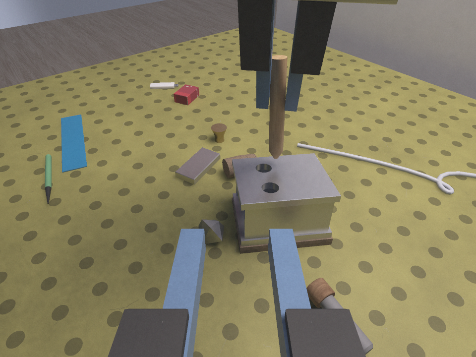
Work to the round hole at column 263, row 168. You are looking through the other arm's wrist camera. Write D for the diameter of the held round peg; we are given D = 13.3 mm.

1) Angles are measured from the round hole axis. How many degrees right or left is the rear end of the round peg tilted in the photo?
2.2° left.
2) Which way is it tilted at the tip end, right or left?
right
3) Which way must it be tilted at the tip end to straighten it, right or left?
left
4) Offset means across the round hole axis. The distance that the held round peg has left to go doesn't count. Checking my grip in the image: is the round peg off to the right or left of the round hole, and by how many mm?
Right, 11.0 mm
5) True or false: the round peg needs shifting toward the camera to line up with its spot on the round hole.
True
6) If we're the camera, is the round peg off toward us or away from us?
away from us
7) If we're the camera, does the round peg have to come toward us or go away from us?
toward us
